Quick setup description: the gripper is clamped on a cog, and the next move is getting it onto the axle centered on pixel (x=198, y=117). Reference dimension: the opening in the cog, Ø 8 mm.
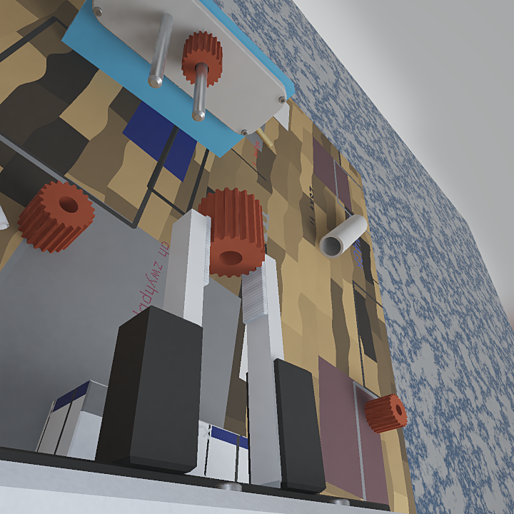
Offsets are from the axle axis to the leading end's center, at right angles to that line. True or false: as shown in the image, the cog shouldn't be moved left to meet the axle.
False
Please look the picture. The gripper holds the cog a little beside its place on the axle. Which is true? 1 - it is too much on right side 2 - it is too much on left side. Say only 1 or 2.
1
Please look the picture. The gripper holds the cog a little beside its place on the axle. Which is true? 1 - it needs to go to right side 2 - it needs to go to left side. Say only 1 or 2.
2
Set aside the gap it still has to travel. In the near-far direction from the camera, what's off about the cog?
It's too near the camera.
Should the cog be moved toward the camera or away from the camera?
away from the camera
